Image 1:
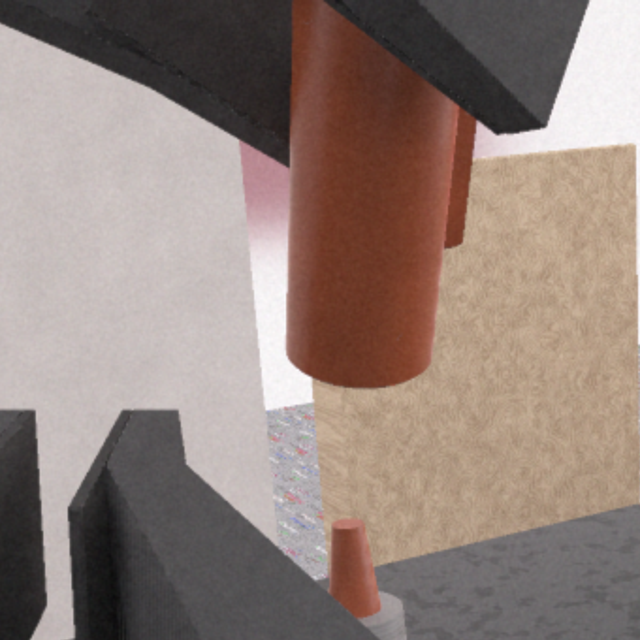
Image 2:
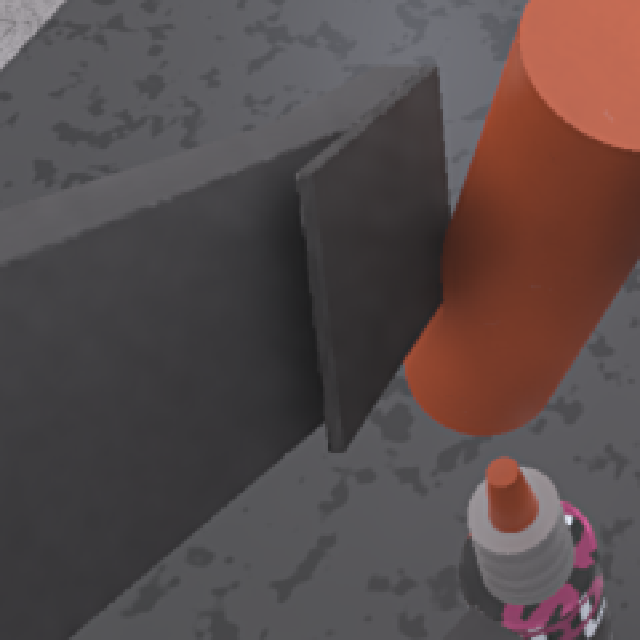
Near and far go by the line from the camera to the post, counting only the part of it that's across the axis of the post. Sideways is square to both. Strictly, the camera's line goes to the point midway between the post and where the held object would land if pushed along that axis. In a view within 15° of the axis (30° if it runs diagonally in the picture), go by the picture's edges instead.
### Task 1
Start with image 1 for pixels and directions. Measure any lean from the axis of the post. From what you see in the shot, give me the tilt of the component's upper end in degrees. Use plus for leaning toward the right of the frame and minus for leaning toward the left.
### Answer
7°
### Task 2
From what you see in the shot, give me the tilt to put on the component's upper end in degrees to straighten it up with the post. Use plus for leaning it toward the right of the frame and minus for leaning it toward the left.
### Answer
-7°
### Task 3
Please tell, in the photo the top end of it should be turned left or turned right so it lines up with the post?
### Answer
left
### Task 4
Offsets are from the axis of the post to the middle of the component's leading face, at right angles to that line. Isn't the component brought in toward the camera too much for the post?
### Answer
No
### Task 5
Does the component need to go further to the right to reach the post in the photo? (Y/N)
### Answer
N
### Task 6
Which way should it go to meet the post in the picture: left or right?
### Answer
Left
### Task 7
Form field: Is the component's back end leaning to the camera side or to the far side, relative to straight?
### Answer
The back end leans 19° to the camera side.
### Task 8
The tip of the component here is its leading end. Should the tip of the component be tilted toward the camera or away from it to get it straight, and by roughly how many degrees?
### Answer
Toward the camera, 19°
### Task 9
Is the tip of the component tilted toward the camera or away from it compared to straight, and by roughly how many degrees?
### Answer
Away from the camera, 19°
